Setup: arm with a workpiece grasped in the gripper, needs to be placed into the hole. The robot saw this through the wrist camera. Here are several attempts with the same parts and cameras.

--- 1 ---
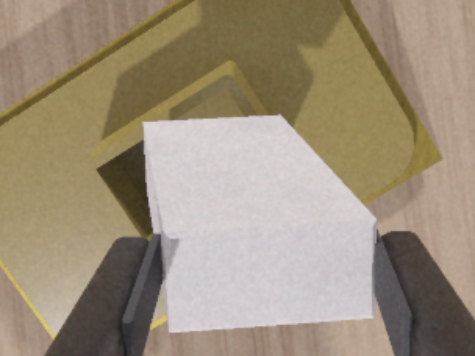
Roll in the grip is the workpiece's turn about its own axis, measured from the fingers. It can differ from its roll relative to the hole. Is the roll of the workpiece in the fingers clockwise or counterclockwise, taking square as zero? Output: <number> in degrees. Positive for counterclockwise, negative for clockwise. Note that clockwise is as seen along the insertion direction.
0

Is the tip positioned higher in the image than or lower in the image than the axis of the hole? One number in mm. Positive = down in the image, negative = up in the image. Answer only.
-6.5

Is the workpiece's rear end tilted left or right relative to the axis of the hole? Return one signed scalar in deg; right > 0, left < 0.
8

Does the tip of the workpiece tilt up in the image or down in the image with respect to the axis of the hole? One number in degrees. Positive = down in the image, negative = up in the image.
0

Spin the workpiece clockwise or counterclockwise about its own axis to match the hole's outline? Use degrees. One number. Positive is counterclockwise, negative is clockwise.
30

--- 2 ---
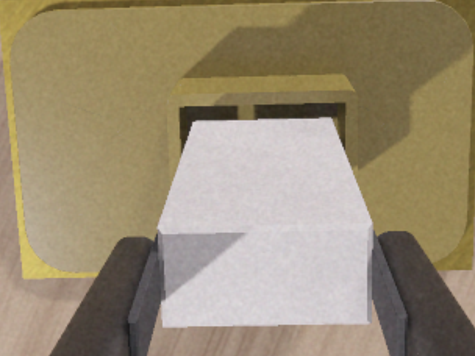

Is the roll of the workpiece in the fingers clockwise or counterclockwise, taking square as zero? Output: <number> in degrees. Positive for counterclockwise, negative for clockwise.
0

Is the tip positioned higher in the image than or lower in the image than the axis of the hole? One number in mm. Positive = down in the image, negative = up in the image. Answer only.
0.0

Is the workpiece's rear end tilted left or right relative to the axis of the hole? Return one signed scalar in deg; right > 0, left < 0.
0

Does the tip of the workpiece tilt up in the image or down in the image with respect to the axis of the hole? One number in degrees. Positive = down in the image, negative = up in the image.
0

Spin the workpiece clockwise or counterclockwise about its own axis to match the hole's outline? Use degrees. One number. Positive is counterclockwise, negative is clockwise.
0

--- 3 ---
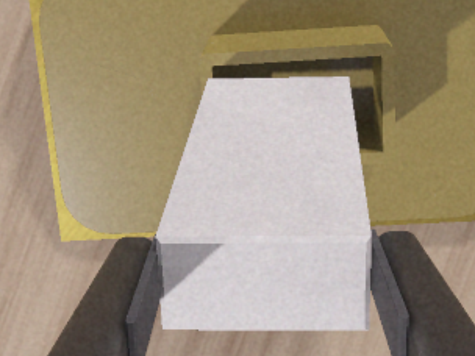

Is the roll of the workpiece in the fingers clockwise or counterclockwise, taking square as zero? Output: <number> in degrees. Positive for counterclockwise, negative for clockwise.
0

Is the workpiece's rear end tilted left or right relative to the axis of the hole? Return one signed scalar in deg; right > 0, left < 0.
-1

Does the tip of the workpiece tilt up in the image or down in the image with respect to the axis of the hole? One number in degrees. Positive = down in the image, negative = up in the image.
-4

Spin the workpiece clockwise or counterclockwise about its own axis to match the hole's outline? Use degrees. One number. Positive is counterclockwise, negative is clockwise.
2
